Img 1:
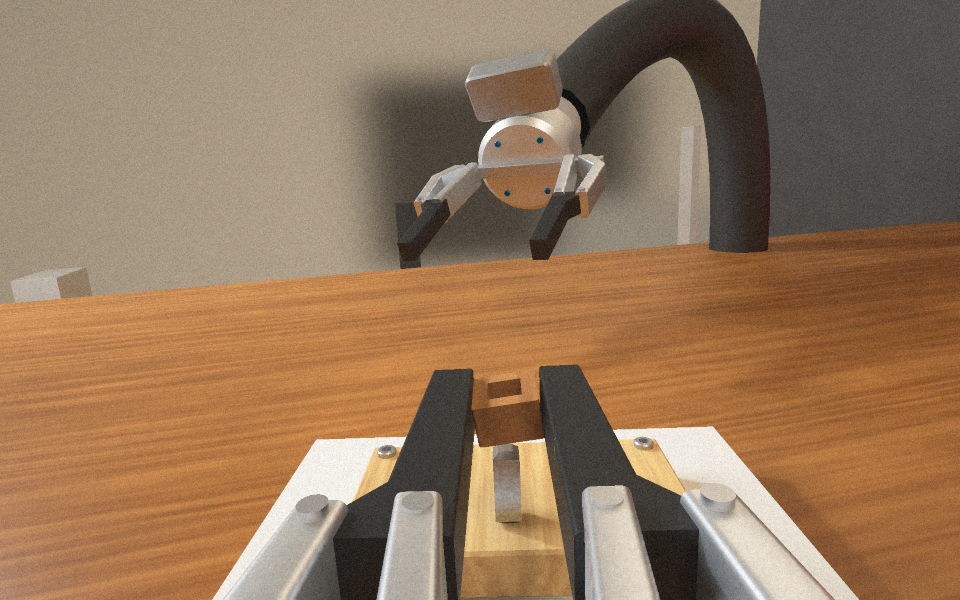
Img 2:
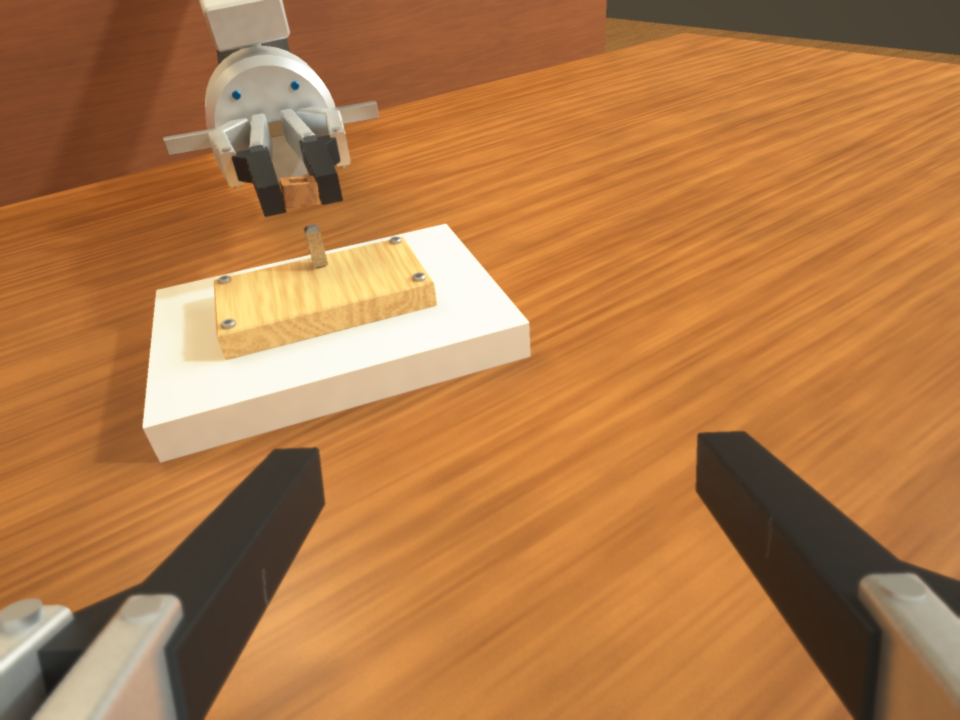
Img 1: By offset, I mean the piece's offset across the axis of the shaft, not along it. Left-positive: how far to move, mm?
2 mm
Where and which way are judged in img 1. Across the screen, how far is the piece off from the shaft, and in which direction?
2 mm to the right
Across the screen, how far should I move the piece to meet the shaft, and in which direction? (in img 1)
2 mm to the left
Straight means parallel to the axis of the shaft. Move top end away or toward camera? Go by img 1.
away
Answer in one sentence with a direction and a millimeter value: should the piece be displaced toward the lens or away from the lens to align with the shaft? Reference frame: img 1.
It should be displaced 7 mm away from the lens.
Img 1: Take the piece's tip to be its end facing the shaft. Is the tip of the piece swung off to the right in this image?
Yes.
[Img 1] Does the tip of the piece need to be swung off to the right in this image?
No.
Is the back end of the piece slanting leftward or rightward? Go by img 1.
It slants leftward.
